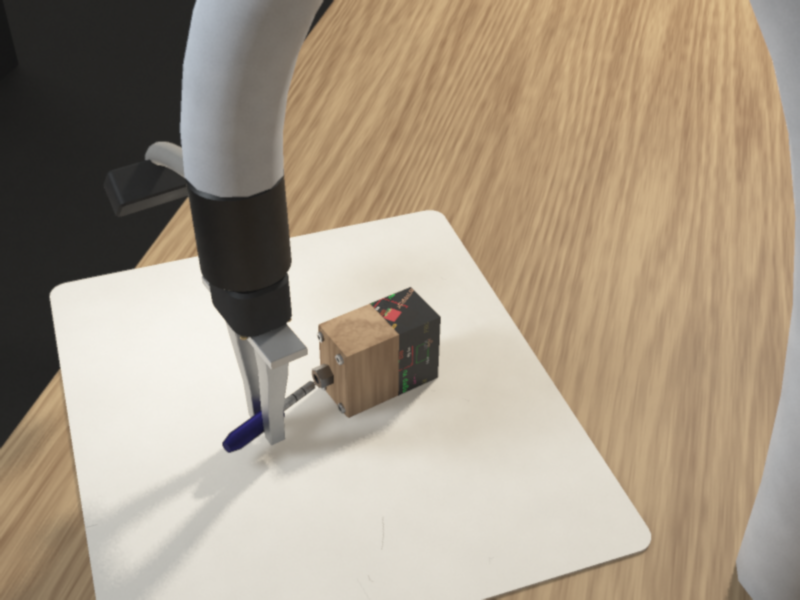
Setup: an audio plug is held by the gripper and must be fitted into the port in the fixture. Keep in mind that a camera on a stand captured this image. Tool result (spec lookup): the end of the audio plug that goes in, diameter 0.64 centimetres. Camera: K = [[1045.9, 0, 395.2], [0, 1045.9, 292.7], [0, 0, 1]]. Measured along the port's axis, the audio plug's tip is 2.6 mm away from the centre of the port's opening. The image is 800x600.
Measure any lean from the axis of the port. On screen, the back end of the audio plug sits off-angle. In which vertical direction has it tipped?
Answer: Down
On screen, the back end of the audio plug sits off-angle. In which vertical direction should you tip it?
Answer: Up
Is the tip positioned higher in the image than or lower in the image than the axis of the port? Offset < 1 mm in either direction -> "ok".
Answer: lower
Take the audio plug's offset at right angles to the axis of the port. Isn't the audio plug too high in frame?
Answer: No
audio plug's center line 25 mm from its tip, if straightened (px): (278, 399)
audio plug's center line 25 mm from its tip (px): (284, 405)
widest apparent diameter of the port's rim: 11 px
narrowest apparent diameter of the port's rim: 4 px
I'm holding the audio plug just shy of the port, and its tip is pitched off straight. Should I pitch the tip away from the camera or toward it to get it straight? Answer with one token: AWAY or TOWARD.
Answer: TOWARD
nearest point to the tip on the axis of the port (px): (312, 380)
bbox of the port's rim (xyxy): [313, 373, 318, 383]
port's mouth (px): (316, 378)
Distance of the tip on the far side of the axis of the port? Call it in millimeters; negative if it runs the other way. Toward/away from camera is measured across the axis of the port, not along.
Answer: +1.5
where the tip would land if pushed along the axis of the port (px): (316, 382)
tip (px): (313, 384)
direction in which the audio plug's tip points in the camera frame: [0.67, -0.47, 0.57]
